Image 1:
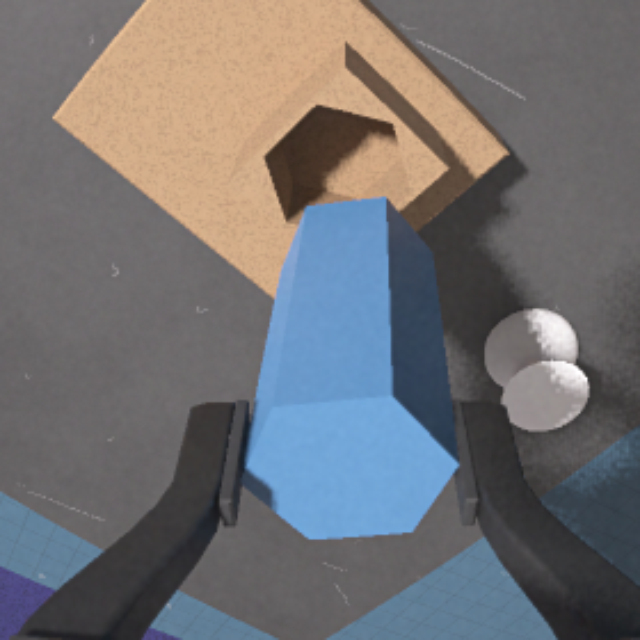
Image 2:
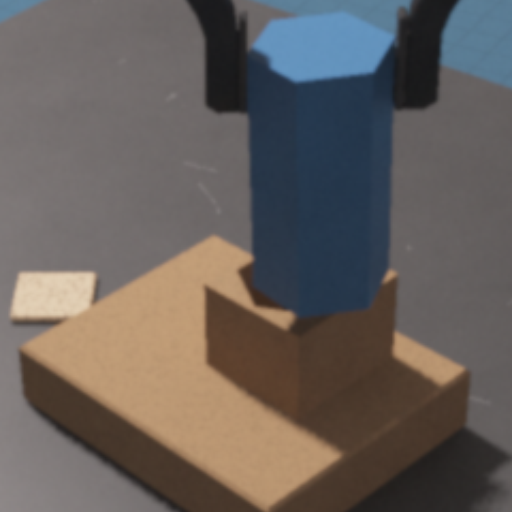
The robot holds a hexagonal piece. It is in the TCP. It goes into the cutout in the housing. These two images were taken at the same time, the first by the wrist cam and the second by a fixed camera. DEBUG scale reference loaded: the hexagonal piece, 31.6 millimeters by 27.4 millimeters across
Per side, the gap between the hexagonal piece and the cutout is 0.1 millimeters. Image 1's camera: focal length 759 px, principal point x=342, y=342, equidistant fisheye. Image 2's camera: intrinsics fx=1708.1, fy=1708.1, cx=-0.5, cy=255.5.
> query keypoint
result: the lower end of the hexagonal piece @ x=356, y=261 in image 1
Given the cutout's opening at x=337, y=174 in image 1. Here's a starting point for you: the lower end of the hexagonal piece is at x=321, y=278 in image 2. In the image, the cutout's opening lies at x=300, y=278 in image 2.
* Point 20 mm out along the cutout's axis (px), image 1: x=336, y=214
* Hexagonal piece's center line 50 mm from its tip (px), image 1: x=349, y=424
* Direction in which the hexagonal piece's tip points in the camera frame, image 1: [0.03, -0.58, 0.81]
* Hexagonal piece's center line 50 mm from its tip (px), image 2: x=320, y=90
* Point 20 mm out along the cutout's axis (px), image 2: x=301, y=209
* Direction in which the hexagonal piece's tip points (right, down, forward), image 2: [0.11, 0.81, 0.57]
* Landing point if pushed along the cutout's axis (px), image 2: x=320, y=315
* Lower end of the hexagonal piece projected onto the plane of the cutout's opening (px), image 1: x=355, y=237

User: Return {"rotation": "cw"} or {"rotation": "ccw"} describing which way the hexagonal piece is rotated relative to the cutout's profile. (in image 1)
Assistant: {"rotation": "ccw"}

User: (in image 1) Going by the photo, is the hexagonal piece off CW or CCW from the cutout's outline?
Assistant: It's off 23° CCW.

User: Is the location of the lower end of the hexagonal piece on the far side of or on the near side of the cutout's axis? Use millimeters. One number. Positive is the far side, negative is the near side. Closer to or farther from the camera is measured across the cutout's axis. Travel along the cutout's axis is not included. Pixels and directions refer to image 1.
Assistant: 14.9

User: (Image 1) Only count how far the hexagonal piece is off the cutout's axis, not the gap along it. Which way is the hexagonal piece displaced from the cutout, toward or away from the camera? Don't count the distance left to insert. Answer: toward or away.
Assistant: away

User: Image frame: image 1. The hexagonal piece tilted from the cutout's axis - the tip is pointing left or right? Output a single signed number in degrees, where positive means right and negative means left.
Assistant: 1

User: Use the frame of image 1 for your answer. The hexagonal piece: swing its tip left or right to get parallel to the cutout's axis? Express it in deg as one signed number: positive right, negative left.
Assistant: -1
